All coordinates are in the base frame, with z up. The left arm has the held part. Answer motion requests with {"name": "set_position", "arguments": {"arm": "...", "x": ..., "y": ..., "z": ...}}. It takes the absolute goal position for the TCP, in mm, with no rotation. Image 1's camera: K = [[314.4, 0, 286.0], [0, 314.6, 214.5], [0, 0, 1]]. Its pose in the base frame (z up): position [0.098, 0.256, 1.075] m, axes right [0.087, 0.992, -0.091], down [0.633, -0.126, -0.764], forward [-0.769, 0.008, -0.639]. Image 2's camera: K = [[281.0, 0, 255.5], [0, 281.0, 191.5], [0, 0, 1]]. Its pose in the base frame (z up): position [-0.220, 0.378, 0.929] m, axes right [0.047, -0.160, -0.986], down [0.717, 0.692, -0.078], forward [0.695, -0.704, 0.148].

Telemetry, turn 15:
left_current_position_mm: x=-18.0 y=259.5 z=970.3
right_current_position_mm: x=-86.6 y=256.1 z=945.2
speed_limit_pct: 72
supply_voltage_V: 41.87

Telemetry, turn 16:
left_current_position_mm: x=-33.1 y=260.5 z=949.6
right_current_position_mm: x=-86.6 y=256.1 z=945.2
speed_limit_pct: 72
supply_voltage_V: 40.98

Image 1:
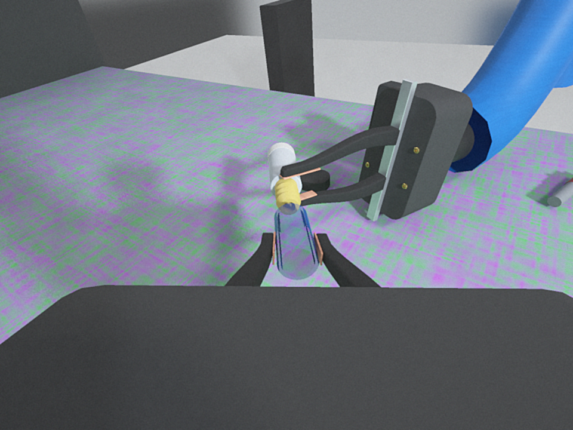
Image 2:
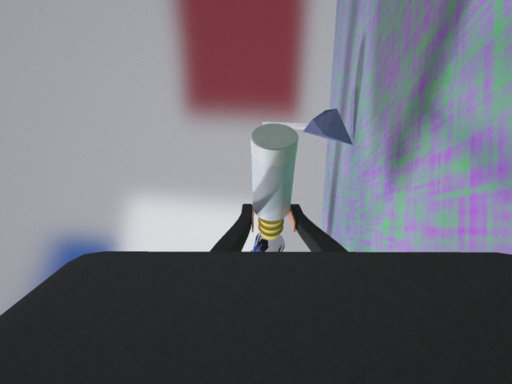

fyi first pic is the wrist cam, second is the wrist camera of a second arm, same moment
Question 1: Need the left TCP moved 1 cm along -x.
{"name": "set_position", "arguments": {"arm": "left", "x": -43.1, "y": 260.5, "z": 949.6}}
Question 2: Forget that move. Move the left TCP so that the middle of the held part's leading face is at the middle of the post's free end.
{"name": "set_position", "arguments": {"arm": "left", "x": -44.7, "y": 260.5, "z": 949.3}}
